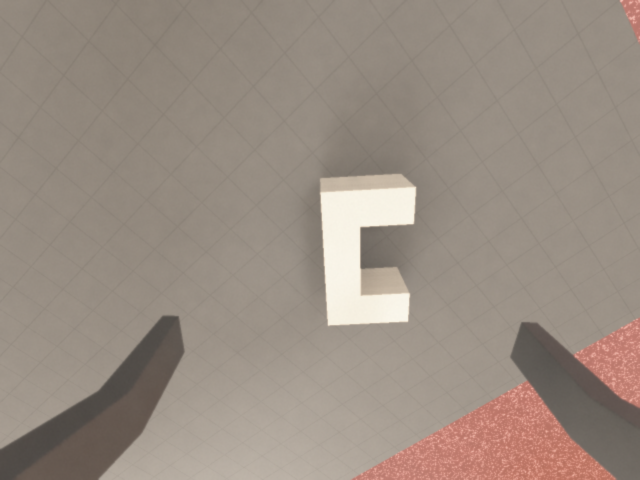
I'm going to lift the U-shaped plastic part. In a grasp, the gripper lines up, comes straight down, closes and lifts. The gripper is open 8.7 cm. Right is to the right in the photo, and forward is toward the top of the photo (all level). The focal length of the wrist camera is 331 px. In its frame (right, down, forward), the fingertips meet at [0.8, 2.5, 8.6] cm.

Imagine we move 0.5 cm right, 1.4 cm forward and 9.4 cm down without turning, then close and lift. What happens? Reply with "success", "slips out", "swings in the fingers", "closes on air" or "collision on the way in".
success

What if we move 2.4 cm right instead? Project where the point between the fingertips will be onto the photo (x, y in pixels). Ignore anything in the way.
[441, 337]

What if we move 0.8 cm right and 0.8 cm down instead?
[374, 318]

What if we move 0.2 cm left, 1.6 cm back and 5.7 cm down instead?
[332, 280]

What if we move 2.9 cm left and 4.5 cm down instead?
[263, 260]

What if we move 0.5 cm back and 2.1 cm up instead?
[356, 425]

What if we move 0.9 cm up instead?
[353, 363]

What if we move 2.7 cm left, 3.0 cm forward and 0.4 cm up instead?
[228, 236]
